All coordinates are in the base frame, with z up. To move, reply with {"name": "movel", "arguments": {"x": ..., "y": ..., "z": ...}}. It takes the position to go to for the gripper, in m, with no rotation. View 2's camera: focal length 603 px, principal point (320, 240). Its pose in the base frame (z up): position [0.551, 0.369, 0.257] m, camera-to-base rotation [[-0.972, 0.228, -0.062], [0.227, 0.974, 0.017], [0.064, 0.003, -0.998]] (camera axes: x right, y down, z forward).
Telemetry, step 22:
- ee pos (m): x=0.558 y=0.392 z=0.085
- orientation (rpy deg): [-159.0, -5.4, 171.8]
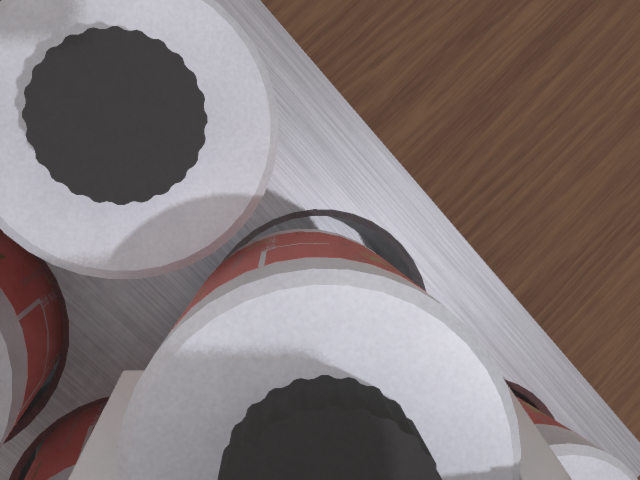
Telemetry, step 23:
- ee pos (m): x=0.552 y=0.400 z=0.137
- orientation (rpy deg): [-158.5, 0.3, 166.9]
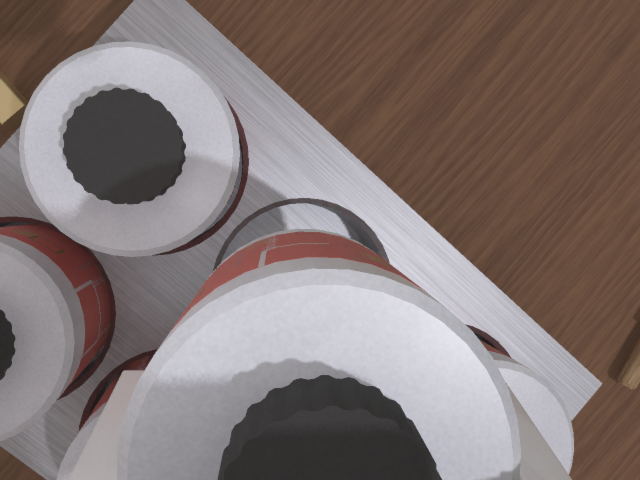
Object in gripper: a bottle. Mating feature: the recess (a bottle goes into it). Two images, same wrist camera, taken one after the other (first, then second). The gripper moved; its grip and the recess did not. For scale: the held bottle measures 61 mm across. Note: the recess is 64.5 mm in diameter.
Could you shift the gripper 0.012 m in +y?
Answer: {"name": "movel", "arguments": {"x": 0.552, "y": 0.412, "z": 0.137}}
